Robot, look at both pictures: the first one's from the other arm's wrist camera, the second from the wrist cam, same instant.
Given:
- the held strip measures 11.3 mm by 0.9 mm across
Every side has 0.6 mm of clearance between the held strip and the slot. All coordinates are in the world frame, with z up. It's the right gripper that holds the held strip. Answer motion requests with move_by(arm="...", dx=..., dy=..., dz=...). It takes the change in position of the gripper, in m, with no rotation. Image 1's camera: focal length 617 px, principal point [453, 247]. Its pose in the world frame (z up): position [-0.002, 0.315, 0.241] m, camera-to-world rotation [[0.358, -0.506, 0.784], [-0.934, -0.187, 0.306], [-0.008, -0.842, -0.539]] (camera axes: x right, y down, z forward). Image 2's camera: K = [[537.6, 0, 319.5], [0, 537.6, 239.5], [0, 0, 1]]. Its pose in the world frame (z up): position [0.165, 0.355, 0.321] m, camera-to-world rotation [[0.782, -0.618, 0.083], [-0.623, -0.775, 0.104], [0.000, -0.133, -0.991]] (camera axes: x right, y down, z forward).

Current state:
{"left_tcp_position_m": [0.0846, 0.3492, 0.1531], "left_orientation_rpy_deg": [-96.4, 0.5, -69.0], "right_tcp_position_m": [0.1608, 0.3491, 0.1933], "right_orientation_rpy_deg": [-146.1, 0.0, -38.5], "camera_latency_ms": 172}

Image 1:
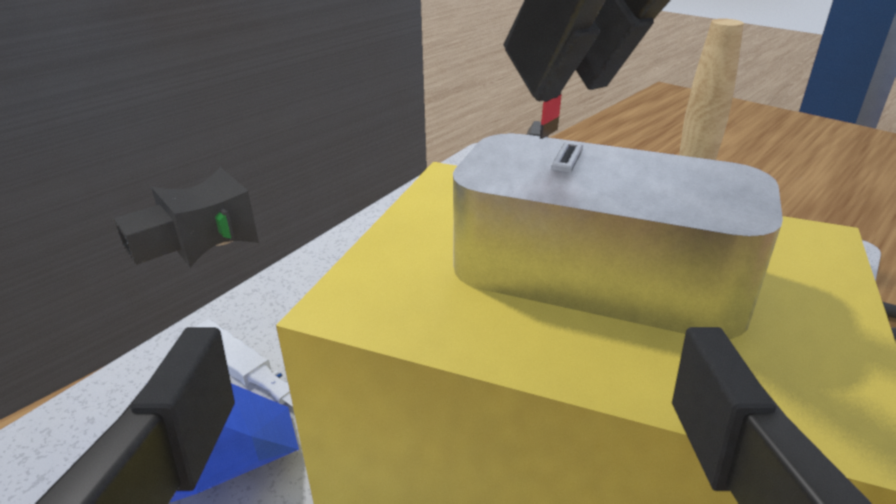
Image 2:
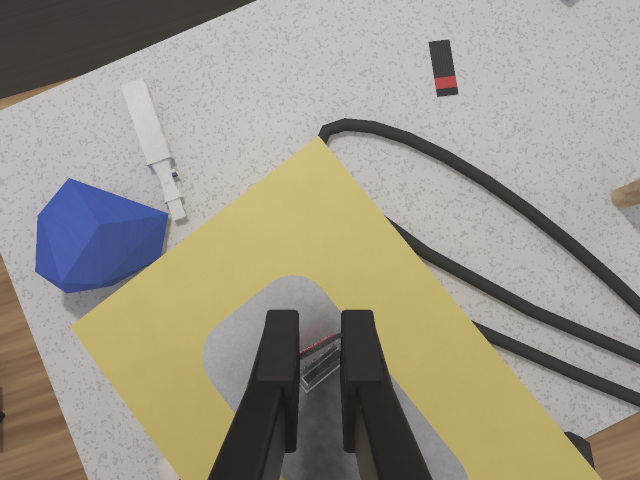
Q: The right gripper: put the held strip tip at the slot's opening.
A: move_by(arm="right", dx=-0.0015, dy=-0.0060, dz=-0.0043)
